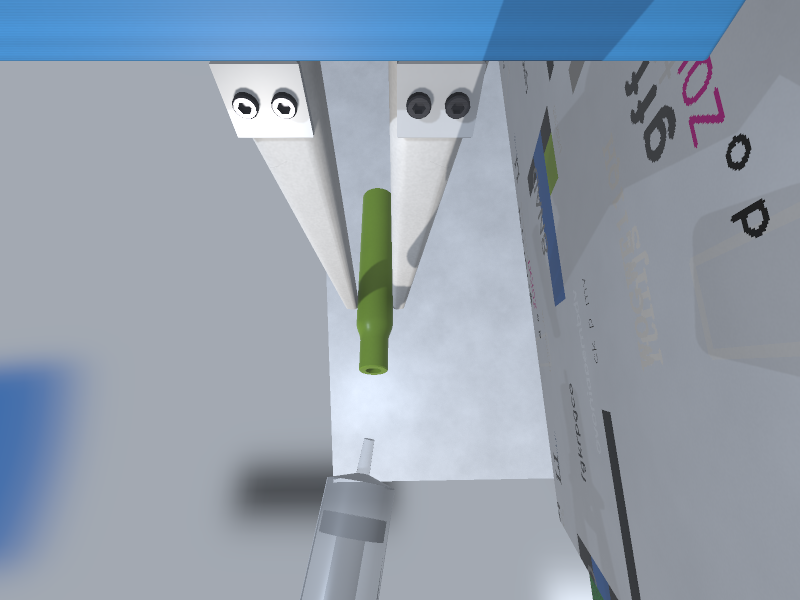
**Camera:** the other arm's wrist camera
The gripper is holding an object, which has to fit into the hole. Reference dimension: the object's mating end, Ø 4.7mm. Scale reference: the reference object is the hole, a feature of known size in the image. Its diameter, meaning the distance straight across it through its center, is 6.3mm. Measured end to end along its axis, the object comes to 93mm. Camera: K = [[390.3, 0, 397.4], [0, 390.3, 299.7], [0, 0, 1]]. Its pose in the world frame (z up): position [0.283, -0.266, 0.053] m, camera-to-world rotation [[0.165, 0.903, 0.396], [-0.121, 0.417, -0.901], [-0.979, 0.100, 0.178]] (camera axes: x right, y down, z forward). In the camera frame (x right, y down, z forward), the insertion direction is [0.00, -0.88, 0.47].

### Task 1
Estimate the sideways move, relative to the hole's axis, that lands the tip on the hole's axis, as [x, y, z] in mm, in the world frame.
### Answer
[0.9, -0.7, -0.5]
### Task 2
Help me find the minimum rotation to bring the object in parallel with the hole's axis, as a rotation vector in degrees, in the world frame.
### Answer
[-7, 5, -3]
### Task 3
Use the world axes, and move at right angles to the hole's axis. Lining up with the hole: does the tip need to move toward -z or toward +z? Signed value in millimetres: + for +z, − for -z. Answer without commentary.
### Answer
-0.5
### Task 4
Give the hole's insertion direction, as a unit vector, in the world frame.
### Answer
[-0.61, -0.79, 0.00]
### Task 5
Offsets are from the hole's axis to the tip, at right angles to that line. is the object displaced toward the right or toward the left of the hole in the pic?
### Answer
toward the left
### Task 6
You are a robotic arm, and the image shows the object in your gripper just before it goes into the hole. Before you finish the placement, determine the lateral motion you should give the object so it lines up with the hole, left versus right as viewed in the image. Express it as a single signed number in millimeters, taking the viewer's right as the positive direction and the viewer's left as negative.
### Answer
+0.8 mm
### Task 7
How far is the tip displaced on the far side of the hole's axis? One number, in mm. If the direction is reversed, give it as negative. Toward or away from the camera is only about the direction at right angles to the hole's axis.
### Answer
-1.0
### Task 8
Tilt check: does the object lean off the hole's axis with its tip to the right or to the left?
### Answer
Right
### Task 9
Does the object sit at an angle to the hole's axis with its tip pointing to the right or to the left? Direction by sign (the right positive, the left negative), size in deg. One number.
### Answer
9
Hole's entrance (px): [373, 370]
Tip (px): [369, 439]
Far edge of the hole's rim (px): [373, 373]
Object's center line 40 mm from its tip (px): [344, 571]
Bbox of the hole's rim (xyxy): [365, 368, 381, 373]
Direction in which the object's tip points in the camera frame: [0.16, -0.86, 0.48]
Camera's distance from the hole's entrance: 15.7 cm
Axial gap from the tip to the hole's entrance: 26.0 mm
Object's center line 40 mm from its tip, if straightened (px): [365, 573]
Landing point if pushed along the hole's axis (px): [371, 369]
